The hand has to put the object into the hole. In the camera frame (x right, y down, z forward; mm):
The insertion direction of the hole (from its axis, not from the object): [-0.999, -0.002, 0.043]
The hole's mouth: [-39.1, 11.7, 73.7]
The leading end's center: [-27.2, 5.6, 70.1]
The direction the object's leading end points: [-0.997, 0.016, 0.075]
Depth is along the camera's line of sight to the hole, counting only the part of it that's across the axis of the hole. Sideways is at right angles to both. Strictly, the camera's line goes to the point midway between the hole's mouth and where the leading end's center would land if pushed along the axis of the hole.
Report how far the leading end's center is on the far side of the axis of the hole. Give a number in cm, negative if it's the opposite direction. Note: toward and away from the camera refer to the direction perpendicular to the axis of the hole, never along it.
-0.4

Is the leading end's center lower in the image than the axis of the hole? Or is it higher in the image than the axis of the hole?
higher

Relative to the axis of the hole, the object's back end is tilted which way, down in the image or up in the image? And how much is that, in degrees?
1 degree up

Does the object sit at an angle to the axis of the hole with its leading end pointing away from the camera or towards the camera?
away
